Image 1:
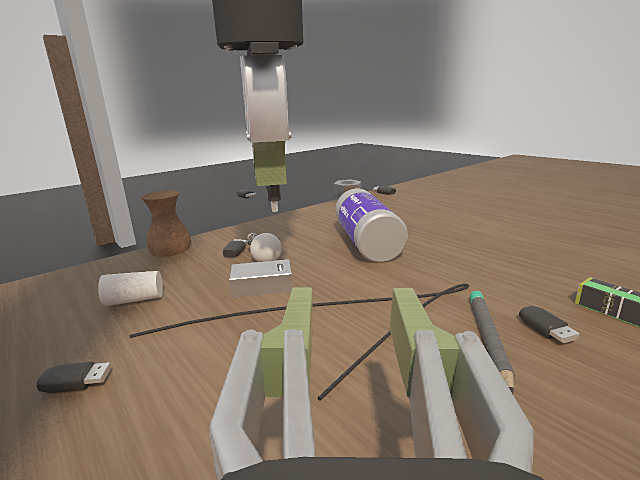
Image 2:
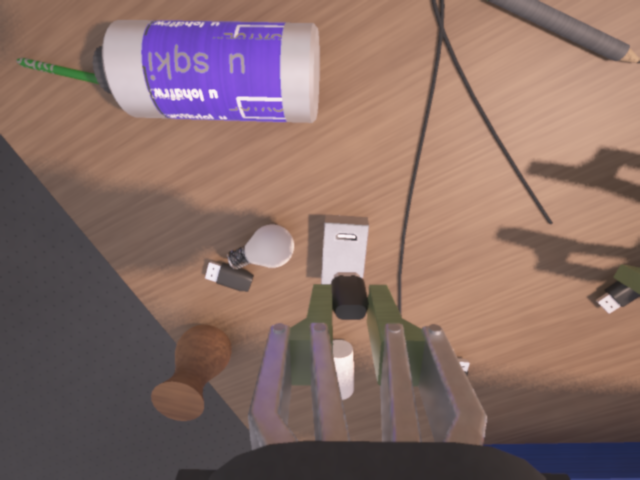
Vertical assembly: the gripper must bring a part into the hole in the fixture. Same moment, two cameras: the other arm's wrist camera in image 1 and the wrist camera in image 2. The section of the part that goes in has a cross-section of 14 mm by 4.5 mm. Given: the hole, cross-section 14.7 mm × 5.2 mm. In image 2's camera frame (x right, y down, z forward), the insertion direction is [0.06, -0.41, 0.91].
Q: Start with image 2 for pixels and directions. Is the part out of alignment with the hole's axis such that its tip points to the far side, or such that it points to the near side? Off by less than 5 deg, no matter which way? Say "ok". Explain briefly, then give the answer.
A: If it were straight, the part would be seen about 30° from end-on
It's seen about 30° from end-on
Its rear end leans 30 - 30 = 0°
Answer: ok
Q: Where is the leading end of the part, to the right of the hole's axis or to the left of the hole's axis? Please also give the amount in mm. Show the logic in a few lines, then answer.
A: Tip at [346, 275], hole at [346, 236]
Gap along the axis ≈ 50.7 mm
Pushed straight in, it lands at [346, 237]
Its miss has a component of 0.4 px left
Scale that way ≈ 1.5 px/mm
Offset = 0.4 / 1.5 = 0.3 mm
Answer: left, 0.3 mm
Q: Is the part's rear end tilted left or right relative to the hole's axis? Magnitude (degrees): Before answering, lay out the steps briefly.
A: Tip at [346, 275]
30 mm back along its center line: [350, 307]
If it were straight, that would be at [347, 307]
The difference has a component of 3.2 px right
At about 2.17 px/mm, that's 3.2 / 2.17 = 1.5 mm
Its rear end leans asin(1.5 / 30) = 3° that way, so its tip points left
Answer: right, 3 deg
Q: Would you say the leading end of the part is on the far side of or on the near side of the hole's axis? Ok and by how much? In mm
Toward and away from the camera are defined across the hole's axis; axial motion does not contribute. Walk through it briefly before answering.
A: Image 2: tip at [346, 275], hole at [346, 236]
Image 1: tip at [274, 209], hole at [280, 267]
Let g be the gap along the axis, d the offset away from image 2's camera, and s the offset to the right in image 2
s ≈ -0.3 mm
In image 2 it looks 20.8 mm out along the axis: 0.4 g + 0.92 d = 20.8
In image 1 it looks 46.2 mm out along the axis: 0.91 g - 0.04 d - 0.41 s = 46.2
Solving: g = 50.7 mm, d = 0.6 mm
Answer: far side, 0.6 mm
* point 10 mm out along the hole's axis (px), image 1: [279, 256]
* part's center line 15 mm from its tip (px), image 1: [273, 191]
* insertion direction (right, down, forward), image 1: [0.04, 0.93, 0.36]
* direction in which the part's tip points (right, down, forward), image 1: [0.02, 0.92, 0.40]
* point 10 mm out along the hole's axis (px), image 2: [346, 243]
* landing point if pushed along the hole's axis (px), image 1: [279, 267]
